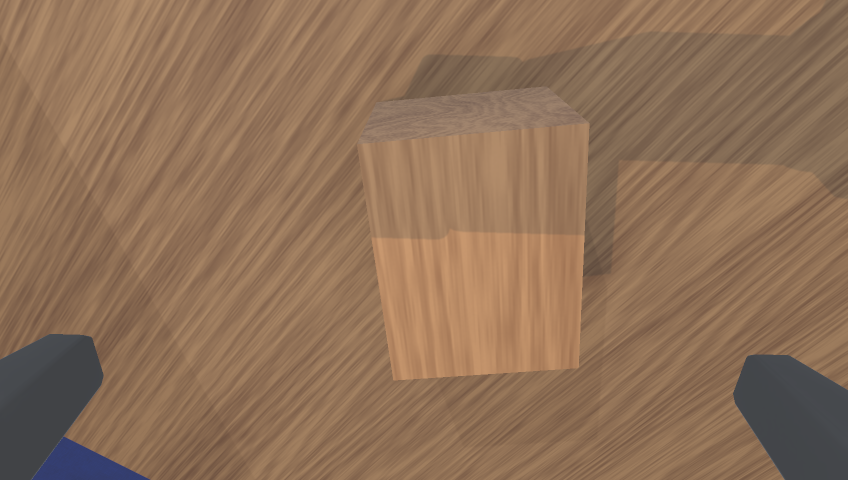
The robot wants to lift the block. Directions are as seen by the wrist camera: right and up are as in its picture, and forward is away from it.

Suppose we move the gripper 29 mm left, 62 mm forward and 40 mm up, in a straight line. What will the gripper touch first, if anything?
The block
